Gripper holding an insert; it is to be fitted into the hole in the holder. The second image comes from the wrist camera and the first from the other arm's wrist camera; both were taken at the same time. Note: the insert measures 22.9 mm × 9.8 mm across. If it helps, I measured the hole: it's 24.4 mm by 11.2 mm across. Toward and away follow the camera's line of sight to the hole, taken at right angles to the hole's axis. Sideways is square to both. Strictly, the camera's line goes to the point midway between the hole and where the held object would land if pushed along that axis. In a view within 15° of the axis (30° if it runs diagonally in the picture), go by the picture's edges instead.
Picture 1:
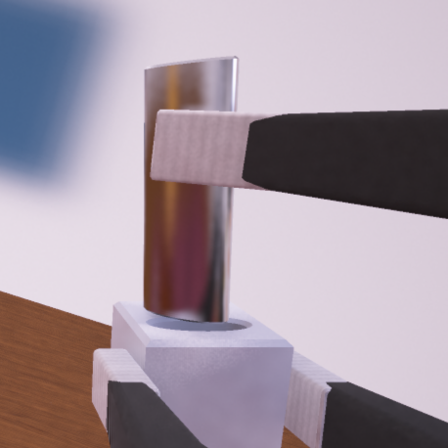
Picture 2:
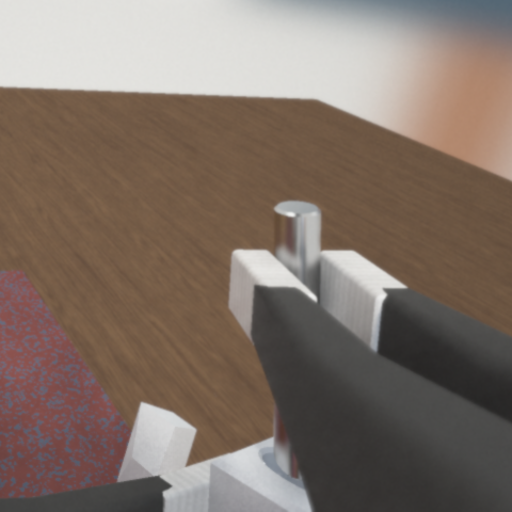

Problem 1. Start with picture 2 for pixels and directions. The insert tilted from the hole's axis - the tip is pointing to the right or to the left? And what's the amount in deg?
Right, 3°
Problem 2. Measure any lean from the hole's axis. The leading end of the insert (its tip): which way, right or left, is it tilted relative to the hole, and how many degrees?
Right, 3°
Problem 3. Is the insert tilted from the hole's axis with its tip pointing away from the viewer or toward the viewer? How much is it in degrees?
Toward, 2°
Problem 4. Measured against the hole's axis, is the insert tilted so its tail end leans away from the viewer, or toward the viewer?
Away
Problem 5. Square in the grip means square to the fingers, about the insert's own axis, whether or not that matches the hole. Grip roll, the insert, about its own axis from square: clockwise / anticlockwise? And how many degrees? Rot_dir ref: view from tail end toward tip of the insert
Clockwise, 14°
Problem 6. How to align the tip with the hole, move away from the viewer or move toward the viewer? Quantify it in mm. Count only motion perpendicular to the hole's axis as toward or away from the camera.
Toward, 2.4 mm
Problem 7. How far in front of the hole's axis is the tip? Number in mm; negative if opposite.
-2.4
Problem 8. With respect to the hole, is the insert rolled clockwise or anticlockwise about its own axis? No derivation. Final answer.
Clockwise
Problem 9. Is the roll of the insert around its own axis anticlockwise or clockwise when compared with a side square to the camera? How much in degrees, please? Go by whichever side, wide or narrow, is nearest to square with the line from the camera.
Anticlockwise, 5°
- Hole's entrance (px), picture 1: (198, 323)
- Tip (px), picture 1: (184, 314)
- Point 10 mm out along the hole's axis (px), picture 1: (202, 284)
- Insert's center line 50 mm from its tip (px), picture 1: (188, 107)
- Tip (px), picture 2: (295, 457)
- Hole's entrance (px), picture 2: (307, 473)
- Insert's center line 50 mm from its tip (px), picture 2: (296, 249)
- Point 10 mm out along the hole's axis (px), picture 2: (310, 433)
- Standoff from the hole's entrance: 2.1 mm
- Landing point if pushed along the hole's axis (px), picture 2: (294, 465)
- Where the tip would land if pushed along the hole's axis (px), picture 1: (183, 322)
